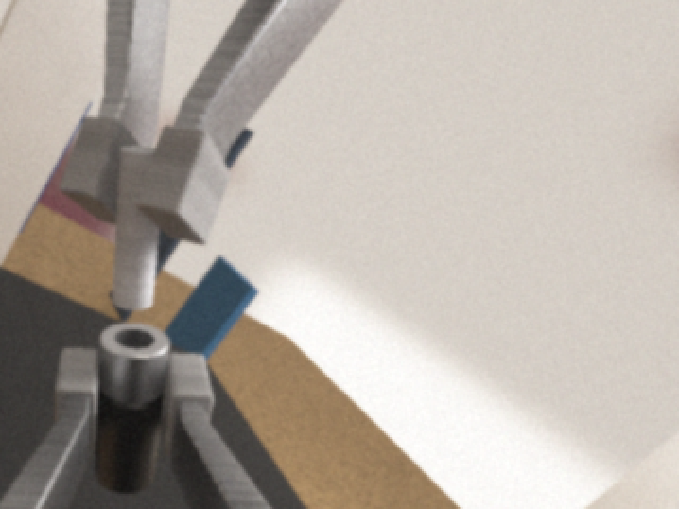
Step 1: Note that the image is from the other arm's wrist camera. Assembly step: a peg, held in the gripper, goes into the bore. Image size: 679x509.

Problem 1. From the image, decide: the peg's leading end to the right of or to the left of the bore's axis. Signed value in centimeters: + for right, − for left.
-0.15
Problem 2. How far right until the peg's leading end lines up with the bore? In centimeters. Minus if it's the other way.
0.15
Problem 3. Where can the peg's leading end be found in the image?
(132, 301)
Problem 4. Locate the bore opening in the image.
(134, 338)
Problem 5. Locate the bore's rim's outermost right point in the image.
(155, 340)
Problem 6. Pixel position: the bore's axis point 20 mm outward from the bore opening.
(140, 268)
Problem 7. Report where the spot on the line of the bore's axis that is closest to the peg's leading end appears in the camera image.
(137, 301)
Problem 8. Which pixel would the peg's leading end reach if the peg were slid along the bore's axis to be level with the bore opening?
(129, 338)
